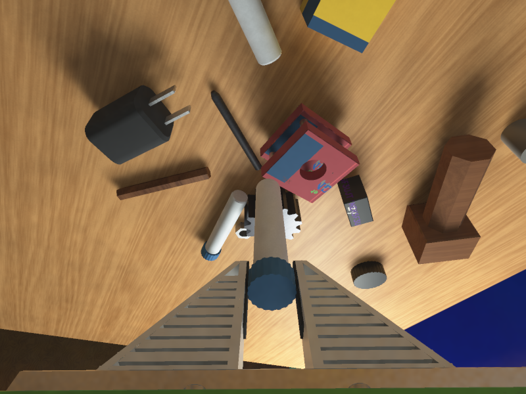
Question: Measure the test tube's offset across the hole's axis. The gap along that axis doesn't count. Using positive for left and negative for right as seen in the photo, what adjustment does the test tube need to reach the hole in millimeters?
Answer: -25.5 mm
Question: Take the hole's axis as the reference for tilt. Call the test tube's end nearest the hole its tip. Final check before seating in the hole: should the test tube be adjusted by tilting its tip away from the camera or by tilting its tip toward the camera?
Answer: It should be adjusted by tilting its tip 18° toward the camera.
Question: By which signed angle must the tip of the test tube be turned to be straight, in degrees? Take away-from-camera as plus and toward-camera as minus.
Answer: -18°
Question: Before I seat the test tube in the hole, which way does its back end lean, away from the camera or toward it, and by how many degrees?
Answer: Toward the camera, by 18 degrees.
